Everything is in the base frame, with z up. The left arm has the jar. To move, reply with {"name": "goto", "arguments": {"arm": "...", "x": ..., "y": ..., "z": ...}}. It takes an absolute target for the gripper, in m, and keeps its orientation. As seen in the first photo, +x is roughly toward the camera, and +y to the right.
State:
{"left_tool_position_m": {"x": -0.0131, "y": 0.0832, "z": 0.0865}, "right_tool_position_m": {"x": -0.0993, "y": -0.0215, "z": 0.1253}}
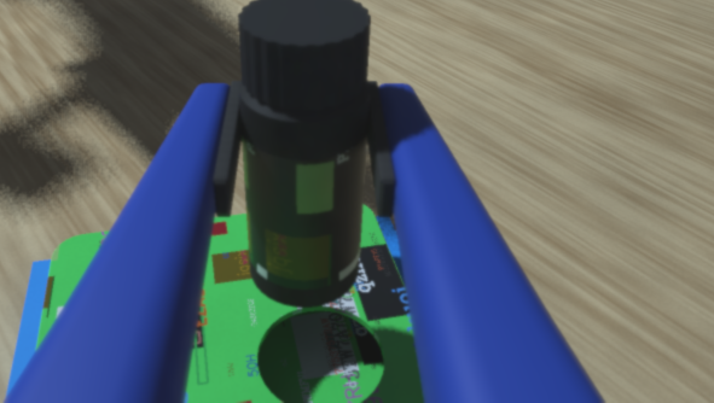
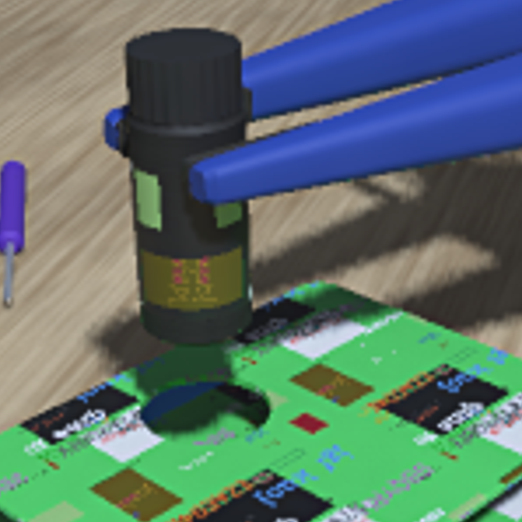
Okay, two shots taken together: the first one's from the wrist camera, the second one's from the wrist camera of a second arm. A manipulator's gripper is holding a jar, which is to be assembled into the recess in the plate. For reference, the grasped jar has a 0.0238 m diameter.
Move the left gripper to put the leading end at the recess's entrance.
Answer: {"name": "goto", "arguments": {"arm": "left", "x": -0.0101, "y": 0.0873, "z": 0.0623}}
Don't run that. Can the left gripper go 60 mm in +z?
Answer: {"name": "goto", "arguments": {"arm": "left", "x": -0.0131, "y": 0.0832, "z": 0.1465}}
